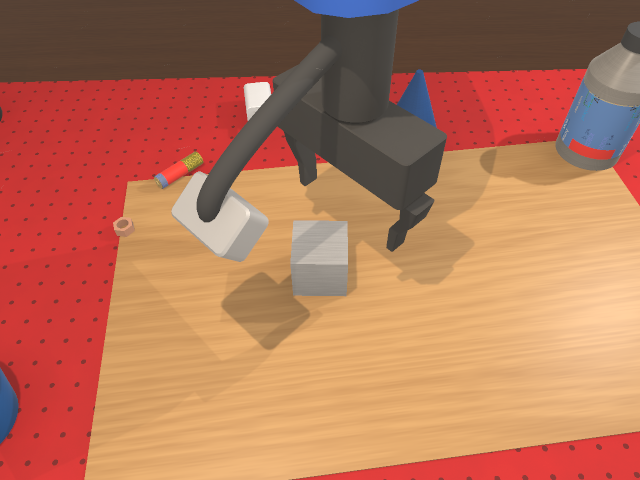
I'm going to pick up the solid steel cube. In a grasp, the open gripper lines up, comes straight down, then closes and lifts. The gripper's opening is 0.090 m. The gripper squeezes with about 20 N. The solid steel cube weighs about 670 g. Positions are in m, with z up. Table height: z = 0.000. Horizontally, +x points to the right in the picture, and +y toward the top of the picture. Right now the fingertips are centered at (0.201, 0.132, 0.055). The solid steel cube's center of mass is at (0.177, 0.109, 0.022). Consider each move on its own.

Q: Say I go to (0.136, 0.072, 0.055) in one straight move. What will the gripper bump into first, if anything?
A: Nothing

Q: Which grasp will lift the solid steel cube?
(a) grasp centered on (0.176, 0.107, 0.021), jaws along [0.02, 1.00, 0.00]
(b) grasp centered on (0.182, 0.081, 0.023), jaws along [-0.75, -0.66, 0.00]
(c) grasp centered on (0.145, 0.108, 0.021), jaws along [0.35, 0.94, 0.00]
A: (a)

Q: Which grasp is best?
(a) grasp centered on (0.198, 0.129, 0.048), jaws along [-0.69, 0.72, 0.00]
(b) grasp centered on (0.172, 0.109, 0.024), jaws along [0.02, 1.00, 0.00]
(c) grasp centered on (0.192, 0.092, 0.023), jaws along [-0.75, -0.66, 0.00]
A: (b)

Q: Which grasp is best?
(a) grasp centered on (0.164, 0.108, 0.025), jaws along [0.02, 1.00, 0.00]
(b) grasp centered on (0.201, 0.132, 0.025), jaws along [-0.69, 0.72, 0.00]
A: (a)

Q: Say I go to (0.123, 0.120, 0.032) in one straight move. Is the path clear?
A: No.

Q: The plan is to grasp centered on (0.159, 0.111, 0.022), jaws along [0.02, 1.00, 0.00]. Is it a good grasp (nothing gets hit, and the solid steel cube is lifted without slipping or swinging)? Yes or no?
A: Yes

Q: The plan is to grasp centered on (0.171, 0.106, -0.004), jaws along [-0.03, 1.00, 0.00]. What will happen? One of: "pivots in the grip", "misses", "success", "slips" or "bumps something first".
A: bumps something first

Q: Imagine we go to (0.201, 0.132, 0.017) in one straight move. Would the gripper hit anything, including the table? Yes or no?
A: No

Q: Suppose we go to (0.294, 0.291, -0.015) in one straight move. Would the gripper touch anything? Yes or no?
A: Yes
